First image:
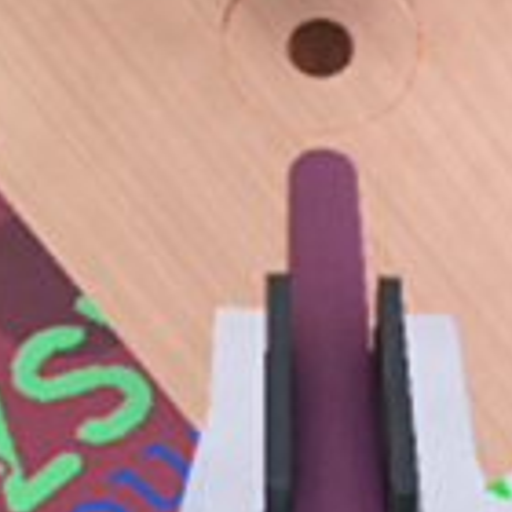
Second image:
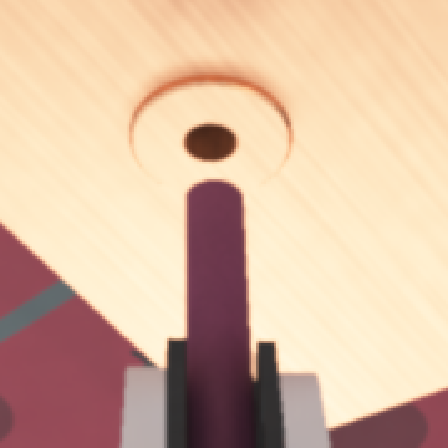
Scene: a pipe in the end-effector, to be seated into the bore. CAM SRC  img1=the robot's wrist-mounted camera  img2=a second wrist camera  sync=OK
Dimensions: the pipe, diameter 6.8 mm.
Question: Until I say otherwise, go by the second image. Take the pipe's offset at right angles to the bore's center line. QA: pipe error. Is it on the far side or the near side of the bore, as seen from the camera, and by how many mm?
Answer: Near side, 5.8 mm
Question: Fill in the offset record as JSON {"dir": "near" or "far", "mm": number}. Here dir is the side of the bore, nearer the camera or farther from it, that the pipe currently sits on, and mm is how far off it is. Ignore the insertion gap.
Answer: {"dir": "near", "mm": 5.8}
